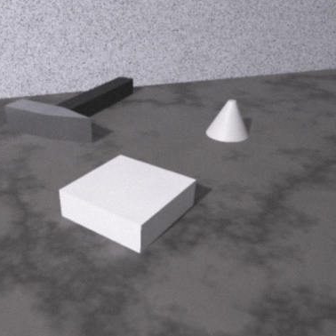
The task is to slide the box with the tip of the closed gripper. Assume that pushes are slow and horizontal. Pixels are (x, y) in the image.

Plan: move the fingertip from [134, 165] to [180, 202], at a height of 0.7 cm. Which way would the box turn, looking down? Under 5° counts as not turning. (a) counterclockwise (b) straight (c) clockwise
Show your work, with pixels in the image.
In the image, it goes mostly right.
The center of mass is at [128, 197]. Projected to the push's height, it's at [128, 202].
The push's line passes above the center of mass.
Pushing right, above the center of mass, turns it clockwise.
Answer: c
